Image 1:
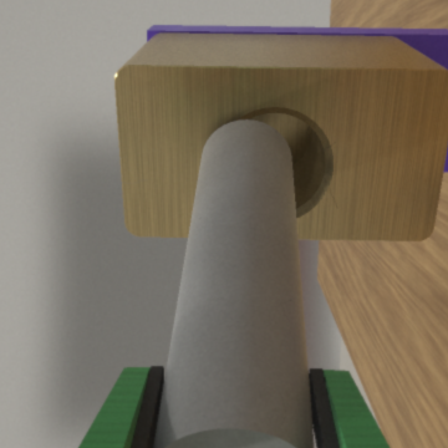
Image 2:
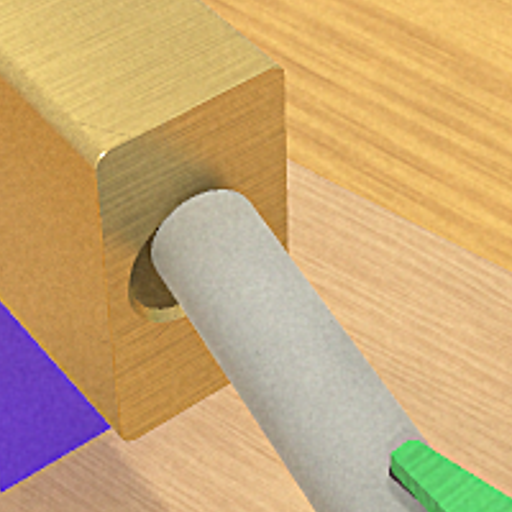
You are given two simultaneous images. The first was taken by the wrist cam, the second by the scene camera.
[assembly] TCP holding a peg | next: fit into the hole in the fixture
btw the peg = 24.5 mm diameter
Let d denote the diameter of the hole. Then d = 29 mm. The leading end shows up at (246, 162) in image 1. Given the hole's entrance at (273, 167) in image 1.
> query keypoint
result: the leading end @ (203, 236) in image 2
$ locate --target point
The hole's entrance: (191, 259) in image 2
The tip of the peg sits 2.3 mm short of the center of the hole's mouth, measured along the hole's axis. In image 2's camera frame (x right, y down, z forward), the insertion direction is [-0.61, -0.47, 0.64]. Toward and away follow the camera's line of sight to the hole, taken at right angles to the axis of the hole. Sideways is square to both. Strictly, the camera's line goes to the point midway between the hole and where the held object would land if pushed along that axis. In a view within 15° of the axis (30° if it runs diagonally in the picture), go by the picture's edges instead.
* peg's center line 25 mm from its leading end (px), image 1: (244, 210)
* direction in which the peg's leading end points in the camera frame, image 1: [0.03, -0.61, 0.79]
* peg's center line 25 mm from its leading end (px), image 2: (256, 311)
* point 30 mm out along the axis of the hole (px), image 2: (275, 341)
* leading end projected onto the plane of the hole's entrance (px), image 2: (197, 230)
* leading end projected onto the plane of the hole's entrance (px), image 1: (246, 160)
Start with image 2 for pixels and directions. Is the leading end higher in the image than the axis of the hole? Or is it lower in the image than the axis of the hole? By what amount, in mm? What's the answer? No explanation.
5 mm higher
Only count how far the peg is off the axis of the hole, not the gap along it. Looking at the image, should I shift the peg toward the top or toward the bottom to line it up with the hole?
Shift it toward the bottom of the image.
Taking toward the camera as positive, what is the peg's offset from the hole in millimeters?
6 mm
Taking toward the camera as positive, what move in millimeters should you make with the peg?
-6 mm
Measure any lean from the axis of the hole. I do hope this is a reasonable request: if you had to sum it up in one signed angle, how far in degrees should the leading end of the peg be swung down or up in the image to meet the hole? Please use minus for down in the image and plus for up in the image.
-8.3°
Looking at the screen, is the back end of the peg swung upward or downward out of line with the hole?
downward
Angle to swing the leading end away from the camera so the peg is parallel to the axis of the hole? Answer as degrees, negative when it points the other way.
-5.5
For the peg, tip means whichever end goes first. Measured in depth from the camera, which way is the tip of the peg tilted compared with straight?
Away from the camera
